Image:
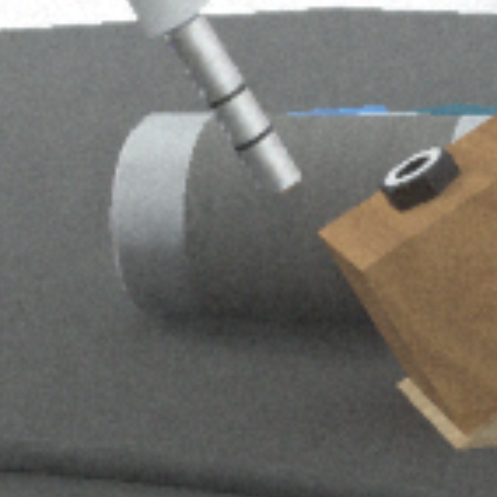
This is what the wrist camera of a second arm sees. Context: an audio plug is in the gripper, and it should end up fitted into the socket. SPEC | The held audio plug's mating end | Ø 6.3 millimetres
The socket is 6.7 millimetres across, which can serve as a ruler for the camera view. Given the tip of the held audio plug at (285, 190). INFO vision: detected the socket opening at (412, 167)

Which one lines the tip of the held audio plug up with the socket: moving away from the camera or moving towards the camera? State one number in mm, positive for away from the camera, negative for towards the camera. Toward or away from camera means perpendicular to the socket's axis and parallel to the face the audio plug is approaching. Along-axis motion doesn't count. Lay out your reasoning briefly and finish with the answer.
Leading end at (285, 190), socket at (412, 167)
Gap along the axis ≈ 13.5 mm
Pushed straight in, it lands at (331, 263)
Its miss has a component of 39.1 px towards the camera
Scale that way ≈ 1.79 px/mm
Offset = 39.1 / 1.79 = 21.8 mm
So: 21.8
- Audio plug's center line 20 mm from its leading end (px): (215, 77)
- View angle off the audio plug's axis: 76°
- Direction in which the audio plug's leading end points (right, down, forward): [0.49, 0.83, 0.25]
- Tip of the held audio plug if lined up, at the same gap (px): (371, 99)
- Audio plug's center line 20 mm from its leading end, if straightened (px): (214, 77)
